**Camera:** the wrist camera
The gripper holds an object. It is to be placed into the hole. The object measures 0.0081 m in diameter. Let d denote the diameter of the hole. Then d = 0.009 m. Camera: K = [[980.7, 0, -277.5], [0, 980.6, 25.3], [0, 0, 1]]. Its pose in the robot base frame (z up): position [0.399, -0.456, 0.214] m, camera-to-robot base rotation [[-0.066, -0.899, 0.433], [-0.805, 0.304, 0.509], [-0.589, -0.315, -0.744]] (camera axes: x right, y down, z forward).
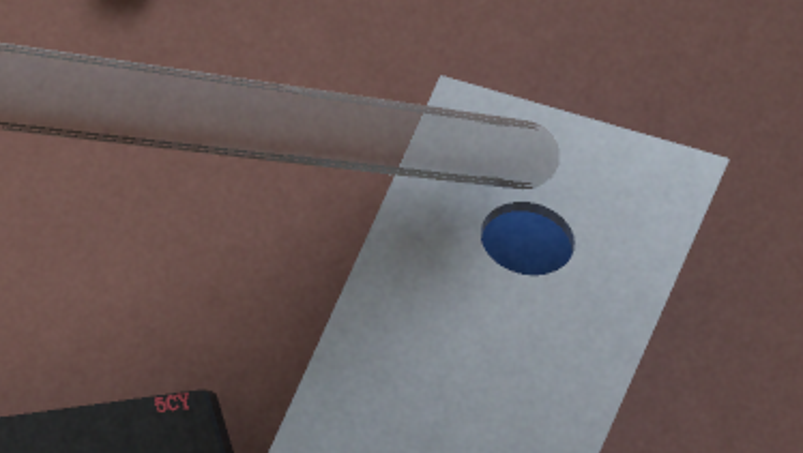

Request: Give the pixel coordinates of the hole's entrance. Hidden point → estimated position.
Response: (526, 238)
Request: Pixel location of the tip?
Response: (520, 154)
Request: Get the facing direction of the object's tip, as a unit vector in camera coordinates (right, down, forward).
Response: [0.94, 0.13, 0.32]
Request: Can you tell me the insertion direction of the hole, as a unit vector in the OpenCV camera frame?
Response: [0.59, 0.31, 0.74]
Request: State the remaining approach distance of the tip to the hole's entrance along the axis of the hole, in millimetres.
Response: Can't tell exactly from nearly end-on: probably 5 to 22 mm. A look from the side would settle it.
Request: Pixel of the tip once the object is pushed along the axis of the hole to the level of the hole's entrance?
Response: (518, 175)
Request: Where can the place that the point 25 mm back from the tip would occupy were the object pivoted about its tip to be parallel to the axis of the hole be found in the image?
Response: (524, 98)
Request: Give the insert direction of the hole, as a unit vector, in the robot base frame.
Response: [0.00, 0.00, -1.00]
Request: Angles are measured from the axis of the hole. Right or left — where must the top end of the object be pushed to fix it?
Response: It must be pushed to the right.
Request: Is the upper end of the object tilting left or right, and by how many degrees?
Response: Left, 33 degrees
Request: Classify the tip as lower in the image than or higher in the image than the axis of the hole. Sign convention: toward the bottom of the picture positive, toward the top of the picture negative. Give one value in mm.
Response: -8
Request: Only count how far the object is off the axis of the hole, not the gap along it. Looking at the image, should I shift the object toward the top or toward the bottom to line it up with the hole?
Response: Shift it toward the bottom of the image.
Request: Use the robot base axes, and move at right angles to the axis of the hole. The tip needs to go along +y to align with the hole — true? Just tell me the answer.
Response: Yes
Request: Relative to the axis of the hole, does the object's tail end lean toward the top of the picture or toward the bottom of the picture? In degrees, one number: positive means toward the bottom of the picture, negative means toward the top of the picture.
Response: 0
